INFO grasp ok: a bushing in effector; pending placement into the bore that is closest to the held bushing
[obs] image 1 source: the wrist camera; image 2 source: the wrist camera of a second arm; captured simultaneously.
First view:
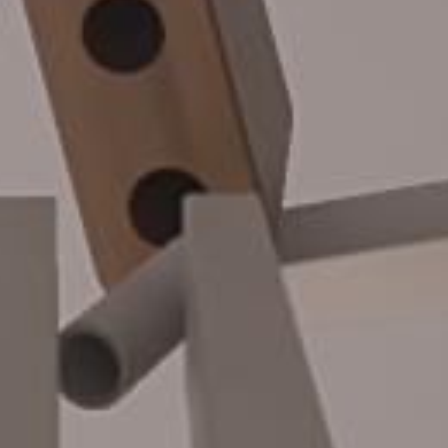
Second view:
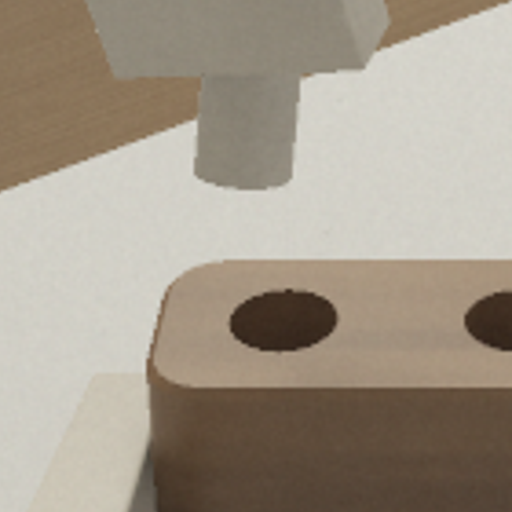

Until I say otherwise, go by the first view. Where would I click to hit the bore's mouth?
(169, 209)
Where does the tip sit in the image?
(196, 273)
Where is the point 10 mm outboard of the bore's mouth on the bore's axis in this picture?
(159, 246)
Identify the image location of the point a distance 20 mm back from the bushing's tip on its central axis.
(108, 349)
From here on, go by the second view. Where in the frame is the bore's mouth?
(283, 320)
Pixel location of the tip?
(242, 174)
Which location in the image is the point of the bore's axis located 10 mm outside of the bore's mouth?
(277, 191)
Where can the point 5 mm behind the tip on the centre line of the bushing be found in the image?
(249, 98)
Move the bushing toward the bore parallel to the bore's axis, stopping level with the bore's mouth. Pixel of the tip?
(251, 345)
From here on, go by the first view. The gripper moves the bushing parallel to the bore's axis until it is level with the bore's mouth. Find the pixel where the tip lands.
(208, 222)
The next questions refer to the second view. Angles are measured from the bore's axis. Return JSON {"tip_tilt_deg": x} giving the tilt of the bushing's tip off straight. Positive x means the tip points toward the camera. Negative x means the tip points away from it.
{"tip_tilt_deg": 12}
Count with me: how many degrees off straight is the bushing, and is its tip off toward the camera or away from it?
12 degrees, toward the camera.
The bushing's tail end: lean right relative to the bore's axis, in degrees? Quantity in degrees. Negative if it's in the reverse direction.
8
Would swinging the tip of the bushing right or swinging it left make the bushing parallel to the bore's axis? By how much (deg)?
Right, 8 deg
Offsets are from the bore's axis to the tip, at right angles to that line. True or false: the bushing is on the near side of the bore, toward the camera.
True
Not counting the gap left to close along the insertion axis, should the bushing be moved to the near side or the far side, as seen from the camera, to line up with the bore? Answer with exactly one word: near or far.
far
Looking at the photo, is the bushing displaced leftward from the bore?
Yes
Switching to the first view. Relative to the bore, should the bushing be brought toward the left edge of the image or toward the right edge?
It should be brought toward the left edge.
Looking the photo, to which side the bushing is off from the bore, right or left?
Right
